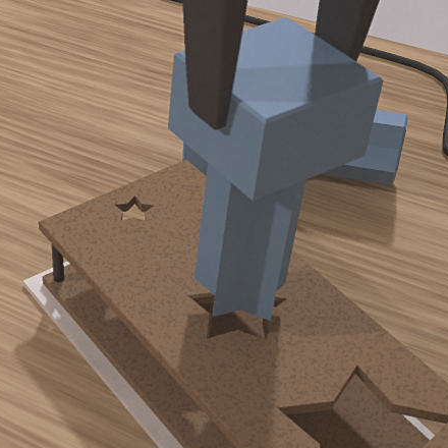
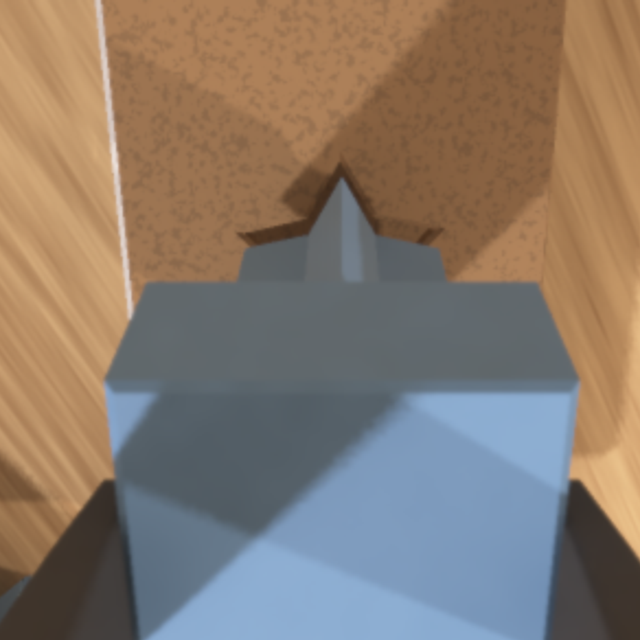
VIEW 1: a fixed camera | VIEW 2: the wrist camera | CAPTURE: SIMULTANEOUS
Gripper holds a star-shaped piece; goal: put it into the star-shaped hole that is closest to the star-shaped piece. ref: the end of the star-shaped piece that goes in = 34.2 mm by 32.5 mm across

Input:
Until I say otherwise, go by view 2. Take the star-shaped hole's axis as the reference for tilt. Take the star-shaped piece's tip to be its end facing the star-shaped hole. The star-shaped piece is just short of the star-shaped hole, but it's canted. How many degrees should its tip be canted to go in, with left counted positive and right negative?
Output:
+3°
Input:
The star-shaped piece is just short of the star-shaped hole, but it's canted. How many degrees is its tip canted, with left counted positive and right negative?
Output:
-3°
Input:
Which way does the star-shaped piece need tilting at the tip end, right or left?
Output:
Left
